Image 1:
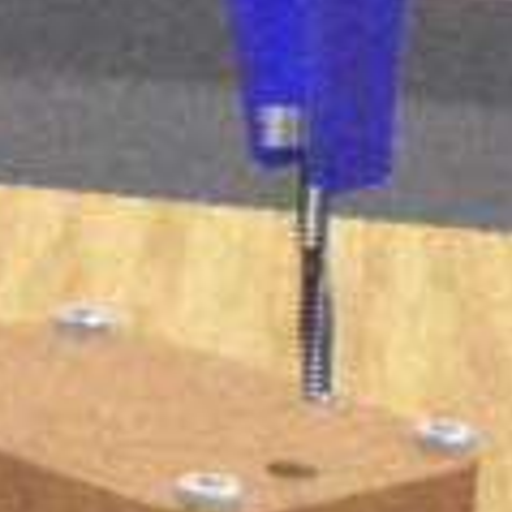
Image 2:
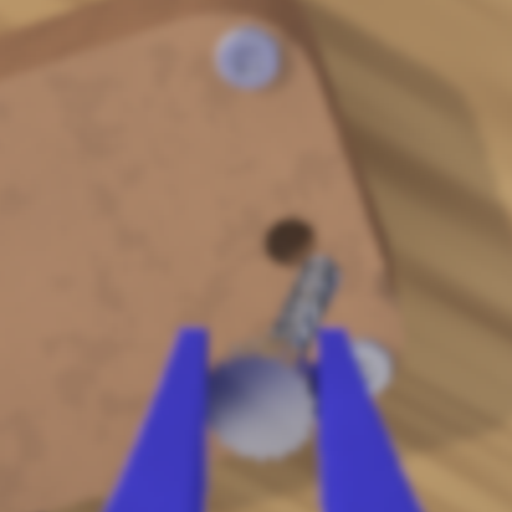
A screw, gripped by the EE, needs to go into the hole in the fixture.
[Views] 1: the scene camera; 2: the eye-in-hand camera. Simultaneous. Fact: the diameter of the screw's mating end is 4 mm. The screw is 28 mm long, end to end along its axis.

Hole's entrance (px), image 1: (292, 470)
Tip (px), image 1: (317, 400)
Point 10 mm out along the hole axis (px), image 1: (302, 371)
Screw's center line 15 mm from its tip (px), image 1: (314, 243)
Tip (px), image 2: (321, 272)
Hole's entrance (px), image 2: (291, 242)
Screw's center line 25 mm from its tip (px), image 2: (265, 390)
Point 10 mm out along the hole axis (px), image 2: (293, 284)
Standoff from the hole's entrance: 8 mm
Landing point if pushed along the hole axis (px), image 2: (319, 240)
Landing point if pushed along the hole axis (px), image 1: (309, 479)
